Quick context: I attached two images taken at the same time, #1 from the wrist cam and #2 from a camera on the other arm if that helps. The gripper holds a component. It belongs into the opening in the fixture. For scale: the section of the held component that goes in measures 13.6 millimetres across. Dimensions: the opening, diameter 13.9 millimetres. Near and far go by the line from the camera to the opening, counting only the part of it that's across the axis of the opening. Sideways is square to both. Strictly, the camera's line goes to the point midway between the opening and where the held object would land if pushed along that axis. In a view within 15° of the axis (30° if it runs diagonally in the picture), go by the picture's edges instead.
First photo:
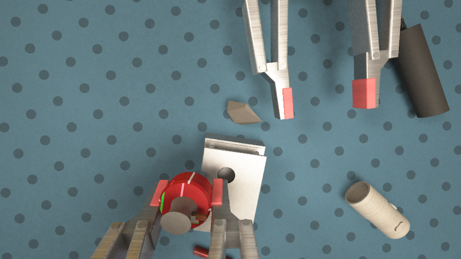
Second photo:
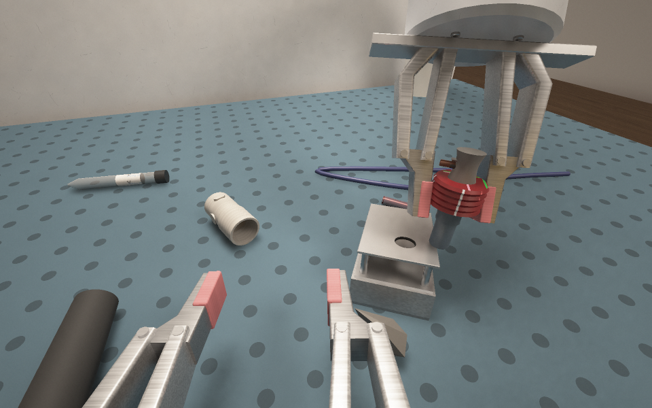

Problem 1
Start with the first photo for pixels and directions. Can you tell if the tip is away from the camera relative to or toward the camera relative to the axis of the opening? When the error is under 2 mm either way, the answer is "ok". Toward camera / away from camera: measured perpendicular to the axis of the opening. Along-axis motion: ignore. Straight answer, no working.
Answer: away

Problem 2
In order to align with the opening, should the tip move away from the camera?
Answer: no

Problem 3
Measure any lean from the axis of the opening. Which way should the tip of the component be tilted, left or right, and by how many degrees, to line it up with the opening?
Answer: Left, 3 degrees

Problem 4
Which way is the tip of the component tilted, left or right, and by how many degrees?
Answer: Right, 3 degrees

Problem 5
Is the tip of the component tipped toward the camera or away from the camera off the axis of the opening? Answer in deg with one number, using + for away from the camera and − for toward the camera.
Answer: 5

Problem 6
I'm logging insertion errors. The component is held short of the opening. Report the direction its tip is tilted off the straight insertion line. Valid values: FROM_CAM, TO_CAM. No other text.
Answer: FROM_CAM
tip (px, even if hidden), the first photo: [198, 177]
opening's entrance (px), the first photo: [226, 175]
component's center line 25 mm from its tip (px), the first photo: [192, 189]
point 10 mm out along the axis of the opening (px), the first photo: [226, 180]
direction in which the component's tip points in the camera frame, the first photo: [0.03, -0.14, 0.99]
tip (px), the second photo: [438, 243]
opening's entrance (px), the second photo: [405, 242]
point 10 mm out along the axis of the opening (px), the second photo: [407, 229]
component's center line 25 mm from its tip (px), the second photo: [449, 213]
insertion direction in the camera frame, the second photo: [-0.06, 0.90, 0.42]
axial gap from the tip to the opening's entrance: 0.8 mm
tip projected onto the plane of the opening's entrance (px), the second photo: [438, 244]
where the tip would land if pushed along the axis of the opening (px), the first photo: [198, 177]

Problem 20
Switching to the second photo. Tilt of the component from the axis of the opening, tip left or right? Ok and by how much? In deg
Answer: 4° left

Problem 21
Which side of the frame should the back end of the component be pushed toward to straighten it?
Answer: Left

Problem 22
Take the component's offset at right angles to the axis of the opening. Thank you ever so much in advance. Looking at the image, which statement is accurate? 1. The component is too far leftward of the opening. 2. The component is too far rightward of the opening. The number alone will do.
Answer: 2

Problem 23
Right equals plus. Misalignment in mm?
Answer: 21.8 mm
